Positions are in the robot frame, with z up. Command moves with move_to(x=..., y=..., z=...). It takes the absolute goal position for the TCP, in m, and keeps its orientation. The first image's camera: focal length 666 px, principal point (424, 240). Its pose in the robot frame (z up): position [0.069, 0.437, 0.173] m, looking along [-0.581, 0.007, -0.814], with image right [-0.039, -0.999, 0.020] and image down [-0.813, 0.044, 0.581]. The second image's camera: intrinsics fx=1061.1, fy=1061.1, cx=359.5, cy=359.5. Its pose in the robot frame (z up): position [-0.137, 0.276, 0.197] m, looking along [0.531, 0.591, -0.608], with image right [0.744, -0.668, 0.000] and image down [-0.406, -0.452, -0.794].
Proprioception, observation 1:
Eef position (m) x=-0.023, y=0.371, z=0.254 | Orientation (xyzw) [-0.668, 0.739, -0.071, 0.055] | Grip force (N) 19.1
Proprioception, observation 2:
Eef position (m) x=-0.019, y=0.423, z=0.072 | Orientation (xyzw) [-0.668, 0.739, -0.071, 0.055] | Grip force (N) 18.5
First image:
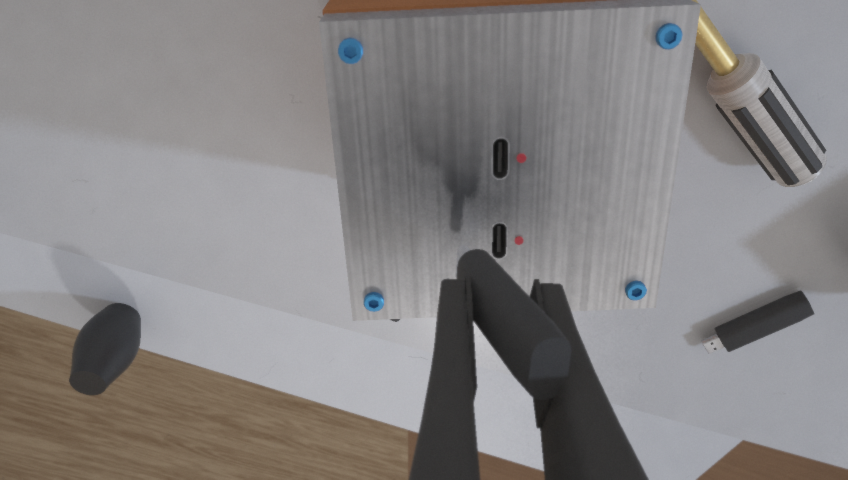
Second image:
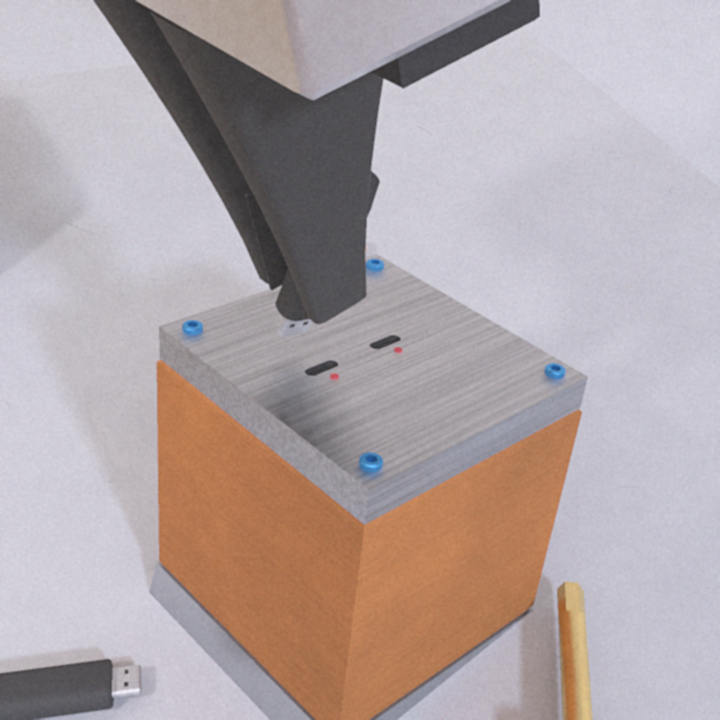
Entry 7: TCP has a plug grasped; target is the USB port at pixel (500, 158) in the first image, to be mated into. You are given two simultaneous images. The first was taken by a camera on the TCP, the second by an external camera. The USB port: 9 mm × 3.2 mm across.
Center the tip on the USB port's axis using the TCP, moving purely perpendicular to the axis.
move_to(x=0.002, y=0.414, z=0.069)
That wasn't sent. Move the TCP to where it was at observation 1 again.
move_to(x=-0.023, y=0.371, z=0.254)
